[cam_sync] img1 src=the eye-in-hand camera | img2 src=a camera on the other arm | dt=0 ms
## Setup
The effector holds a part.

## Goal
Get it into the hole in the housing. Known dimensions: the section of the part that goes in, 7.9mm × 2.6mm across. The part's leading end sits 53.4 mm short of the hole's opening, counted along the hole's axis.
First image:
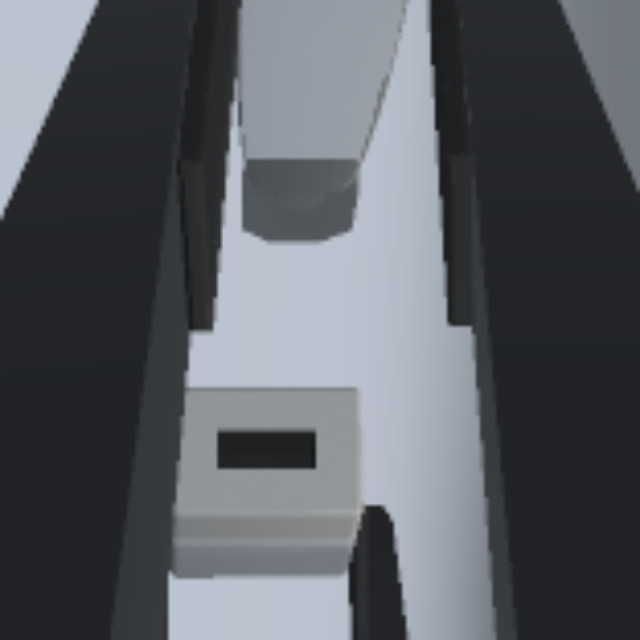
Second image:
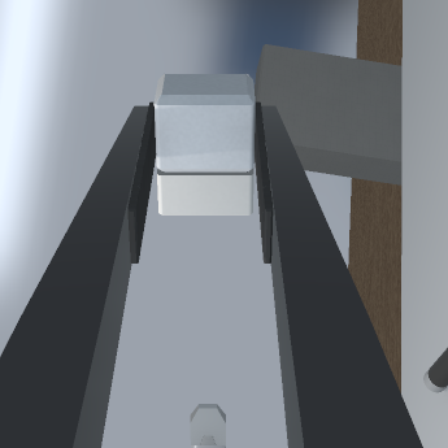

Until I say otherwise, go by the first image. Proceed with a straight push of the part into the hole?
Yes. It's lined up and straight, so push it straight in.
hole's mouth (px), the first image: (266, 449)
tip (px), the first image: (294, 233)
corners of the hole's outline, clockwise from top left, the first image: (217, 430), (315, 429), (316, 468), (217, 468)
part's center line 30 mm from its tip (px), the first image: (315, 54)
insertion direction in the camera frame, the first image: [-0.08, 0.47, 0.88]
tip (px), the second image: (207, 406)
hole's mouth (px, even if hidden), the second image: (206, 199)
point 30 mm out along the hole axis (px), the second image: (207, 322)
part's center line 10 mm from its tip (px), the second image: (208, 438)
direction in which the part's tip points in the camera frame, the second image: [0.00, -0.89, -0.45]
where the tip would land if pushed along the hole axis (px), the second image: (205, 199)
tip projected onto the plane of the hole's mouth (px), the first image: (267, 449)
